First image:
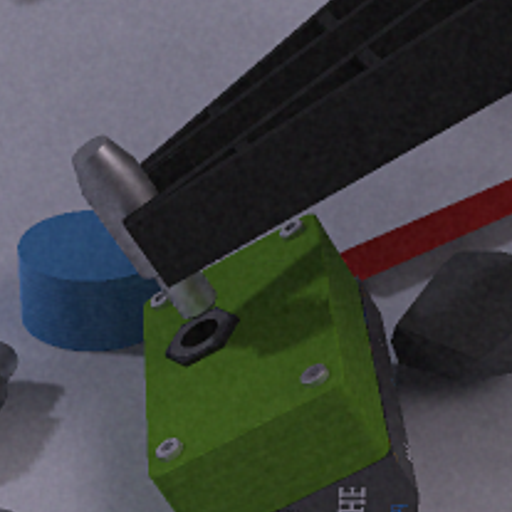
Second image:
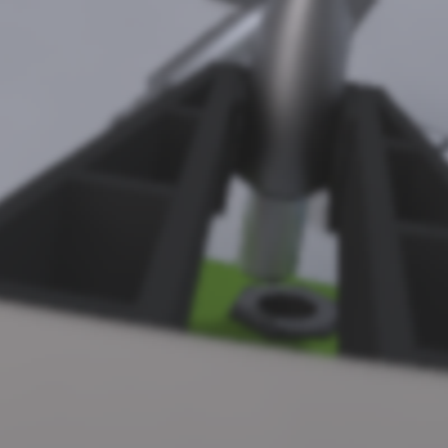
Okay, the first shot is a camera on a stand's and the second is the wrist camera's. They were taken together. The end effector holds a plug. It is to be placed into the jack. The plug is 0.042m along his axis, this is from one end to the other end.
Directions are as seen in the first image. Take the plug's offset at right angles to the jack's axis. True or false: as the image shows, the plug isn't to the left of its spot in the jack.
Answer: True
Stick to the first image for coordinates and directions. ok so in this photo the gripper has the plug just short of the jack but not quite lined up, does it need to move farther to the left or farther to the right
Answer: farther to the left
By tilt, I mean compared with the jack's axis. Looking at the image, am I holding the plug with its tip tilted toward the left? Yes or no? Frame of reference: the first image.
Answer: No
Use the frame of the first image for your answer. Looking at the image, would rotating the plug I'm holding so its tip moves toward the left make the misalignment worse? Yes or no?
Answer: No
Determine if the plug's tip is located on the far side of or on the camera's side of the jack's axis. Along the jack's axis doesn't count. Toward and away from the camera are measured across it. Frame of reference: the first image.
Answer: camera's side
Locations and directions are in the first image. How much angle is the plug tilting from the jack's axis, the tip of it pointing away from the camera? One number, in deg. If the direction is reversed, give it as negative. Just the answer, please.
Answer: -2
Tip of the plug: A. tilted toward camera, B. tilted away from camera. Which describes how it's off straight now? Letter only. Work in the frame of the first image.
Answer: A
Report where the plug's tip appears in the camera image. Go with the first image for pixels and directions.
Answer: [202, 309]
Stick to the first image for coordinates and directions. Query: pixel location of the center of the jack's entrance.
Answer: [199, 333]
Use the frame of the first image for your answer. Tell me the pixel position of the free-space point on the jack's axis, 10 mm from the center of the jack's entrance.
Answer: [175, 297]
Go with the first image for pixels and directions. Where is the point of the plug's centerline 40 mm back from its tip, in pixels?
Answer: [94, 157]
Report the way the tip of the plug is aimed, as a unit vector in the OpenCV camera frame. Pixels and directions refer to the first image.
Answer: [0.56, 0.68, 0.47]
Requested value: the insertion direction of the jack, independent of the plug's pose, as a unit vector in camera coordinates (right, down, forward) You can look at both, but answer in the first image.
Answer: [0.53, 0.68, 0.51]
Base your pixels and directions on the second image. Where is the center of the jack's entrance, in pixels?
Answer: [287, 306]
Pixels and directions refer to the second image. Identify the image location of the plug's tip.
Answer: [265, 274]
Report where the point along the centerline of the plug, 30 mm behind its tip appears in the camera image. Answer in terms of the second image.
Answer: [299, 66]
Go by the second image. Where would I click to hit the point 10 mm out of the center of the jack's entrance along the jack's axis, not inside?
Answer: [295, 242]
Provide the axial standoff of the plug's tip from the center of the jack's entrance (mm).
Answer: 6.2 mm
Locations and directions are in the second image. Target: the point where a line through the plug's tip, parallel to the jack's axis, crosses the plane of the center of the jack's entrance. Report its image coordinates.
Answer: [260, 313]
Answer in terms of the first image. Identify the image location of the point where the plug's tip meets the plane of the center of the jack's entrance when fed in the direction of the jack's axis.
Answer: [217, 331]
